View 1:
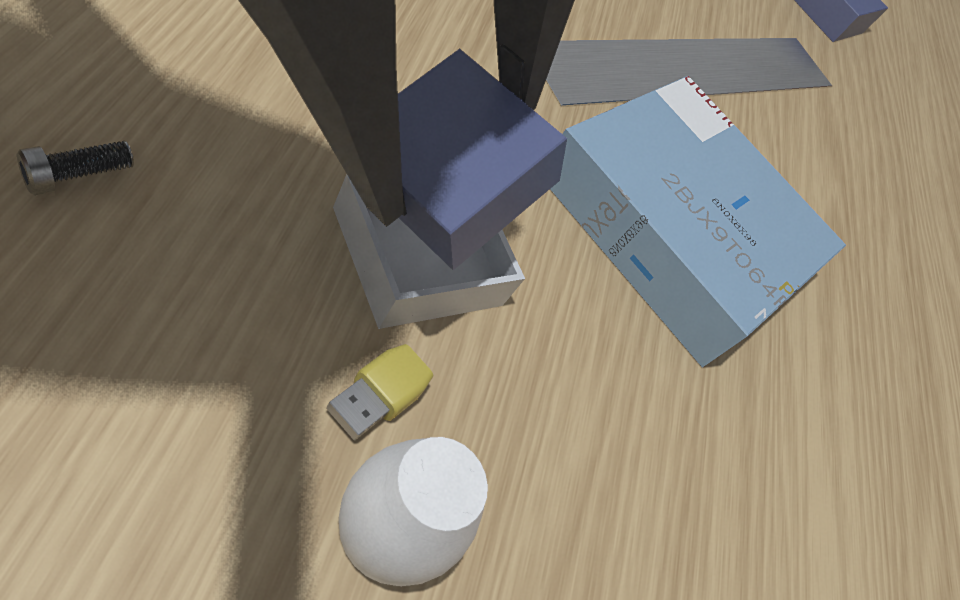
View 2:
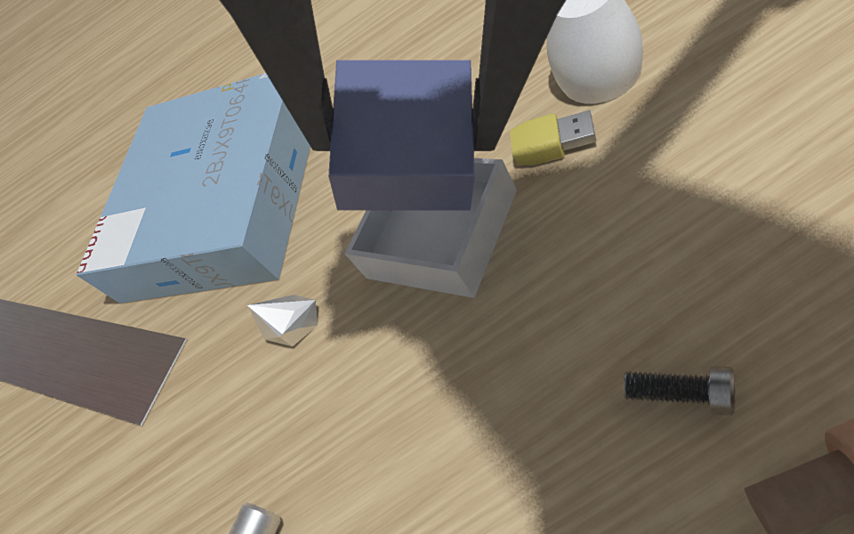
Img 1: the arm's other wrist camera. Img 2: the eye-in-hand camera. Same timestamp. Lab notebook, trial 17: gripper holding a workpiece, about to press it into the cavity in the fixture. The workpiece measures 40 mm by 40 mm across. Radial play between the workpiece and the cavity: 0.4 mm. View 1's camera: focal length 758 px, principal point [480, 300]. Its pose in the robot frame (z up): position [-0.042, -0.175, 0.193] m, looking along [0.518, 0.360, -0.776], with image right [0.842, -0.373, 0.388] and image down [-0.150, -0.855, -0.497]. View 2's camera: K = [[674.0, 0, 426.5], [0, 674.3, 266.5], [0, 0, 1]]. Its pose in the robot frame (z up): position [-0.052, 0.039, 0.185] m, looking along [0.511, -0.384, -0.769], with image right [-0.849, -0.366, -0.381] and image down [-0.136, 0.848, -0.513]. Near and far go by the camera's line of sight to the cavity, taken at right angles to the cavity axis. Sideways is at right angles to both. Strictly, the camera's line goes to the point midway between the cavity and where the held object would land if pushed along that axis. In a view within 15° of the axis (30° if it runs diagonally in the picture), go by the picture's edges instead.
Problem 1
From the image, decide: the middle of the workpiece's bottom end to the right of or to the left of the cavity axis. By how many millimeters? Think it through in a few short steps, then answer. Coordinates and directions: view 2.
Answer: Leading end at [404, 154], cavity at [422, 207]
Gap along the axis ≈ 26.5 mm
Pushed straight in, it lands at [436, 204]
Its miss has a component of 13.1 px to the right
Scale that way ≈ 2.91 px/mm
Offset = 13.1 / 2.91 = 4.5 mm
Answer: 4.5 mm right
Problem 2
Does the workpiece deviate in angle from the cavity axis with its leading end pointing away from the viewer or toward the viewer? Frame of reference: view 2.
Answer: away
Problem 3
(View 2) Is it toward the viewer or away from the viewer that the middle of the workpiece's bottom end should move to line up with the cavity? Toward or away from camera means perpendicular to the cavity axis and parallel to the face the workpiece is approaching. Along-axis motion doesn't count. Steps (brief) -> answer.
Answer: View 2: leading end at [404, 154], cavity at [422, 207]
View 1: leading end at [457, 179], cavity at [437, 226]
Let g be the gap along the axis, d the offset away from view 2's camera, and s the offset to the right in view 2
s ≈ 4.5 mm
In view 2 it looks 16.7 mm out along the axis: 0.7 g + 0.72 d - 0.01 s = 16.7
In view 1 it looks -2.0 mm across the axis (right is positive): 1.0 d + 0.08 s = -2.0
Solving: g = 26.3 mm, d = -2.4 mm
Answer: away
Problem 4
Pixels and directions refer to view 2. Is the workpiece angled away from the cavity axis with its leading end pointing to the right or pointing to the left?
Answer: left
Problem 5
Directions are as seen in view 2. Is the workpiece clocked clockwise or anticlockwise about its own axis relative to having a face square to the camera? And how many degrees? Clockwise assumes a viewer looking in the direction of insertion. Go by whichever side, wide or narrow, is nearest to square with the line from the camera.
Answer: 3° clockwise
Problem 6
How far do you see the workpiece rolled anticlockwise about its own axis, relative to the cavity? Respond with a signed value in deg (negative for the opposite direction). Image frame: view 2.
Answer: 21
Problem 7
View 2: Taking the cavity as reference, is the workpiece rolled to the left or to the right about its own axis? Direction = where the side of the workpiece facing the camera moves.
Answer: right
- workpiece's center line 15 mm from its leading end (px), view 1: [455, 147]
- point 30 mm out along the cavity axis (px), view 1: [474, 165]
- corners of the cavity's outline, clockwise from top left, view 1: [354, 178], [469, 170], [517, 274], [400, 293]
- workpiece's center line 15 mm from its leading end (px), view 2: [403, 126]
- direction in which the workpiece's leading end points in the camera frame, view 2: [0.00, 0.40, 0.92]
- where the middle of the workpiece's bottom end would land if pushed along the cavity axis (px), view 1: [425, 233]
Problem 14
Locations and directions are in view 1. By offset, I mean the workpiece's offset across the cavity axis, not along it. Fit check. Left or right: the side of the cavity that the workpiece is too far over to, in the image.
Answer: Left
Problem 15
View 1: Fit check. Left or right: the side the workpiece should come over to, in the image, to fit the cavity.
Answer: Right
